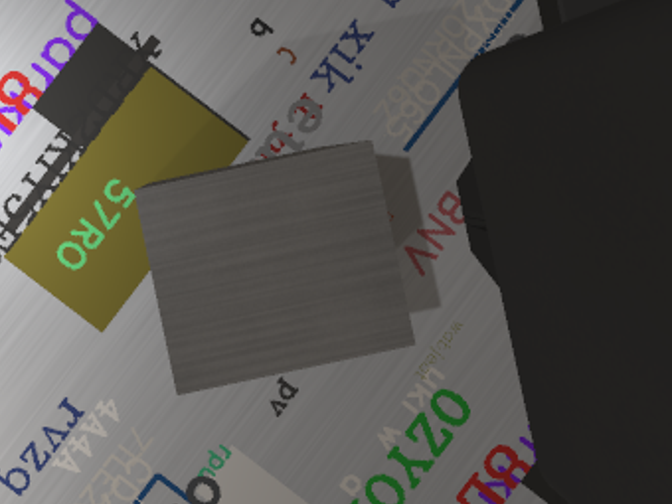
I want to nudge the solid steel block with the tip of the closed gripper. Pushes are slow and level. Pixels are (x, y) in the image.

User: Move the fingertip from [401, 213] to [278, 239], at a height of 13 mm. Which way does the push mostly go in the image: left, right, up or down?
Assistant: left

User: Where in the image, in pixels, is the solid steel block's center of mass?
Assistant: [259, 250]

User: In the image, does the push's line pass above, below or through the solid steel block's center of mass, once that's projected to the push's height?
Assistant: Through it

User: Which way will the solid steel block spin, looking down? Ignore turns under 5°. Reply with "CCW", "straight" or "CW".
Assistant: straight
